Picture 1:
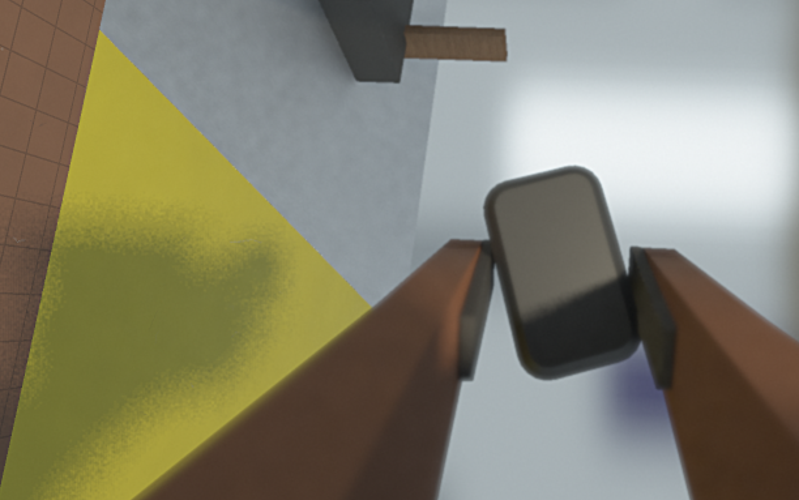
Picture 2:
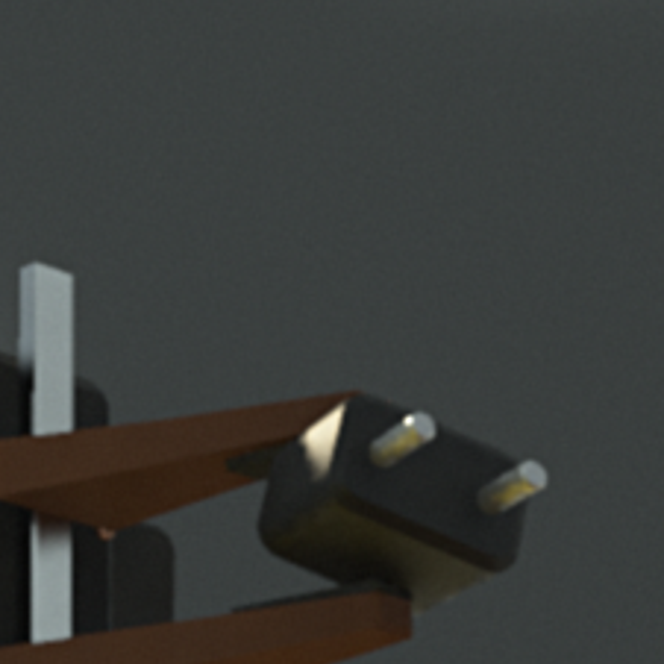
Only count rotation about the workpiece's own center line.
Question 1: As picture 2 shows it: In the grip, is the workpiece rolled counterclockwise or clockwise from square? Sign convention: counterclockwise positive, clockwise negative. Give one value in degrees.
-17
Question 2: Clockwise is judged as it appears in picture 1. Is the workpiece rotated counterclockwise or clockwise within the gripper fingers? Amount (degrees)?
counterclockwise, 17°
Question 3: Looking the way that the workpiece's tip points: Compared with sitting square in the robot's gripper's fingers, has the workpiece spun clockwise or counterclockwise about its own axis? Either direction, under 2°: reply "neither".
counterclockwise
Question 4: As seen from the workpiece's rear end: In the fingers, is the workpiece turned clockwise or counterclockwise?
counterclockwise
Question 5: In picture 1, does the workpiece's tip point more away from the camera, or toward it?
away
